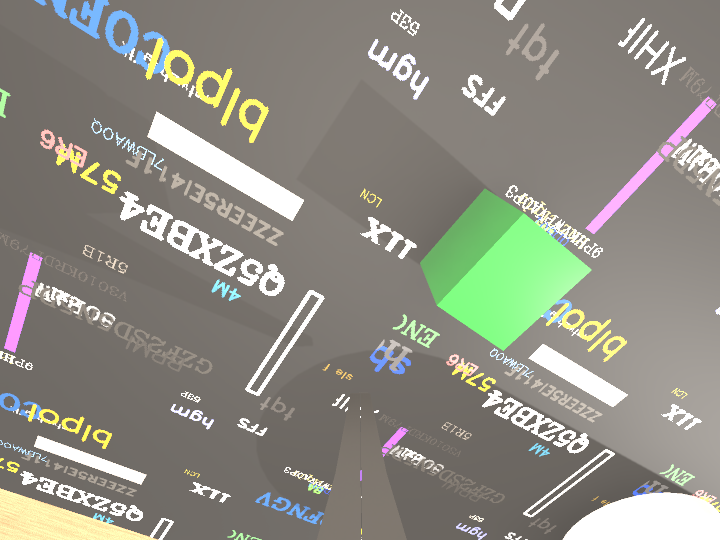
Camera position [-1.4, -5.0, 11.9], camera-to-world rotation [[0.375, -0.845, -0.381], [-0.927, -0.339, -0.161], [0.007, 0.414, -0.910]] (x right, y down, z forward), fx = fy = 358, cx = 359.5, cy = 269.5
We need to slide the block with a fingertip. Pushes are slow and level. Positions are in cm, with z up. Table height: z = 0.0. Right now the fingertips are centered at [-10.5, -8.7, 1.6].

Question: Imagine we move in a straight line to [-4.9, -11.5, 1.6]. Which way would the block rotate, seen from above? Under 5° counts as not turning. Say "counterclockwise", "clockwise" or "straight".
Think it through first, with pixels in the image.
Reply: The push goes from [360, 396] to [499, 299].
In the image, it goes mostly right.
The center of mass is at [493, 265].
The push's line passes below the center of mass.
Pushing right, below the center of mass, turns it counterclockwise.
Answer: counterclockwise
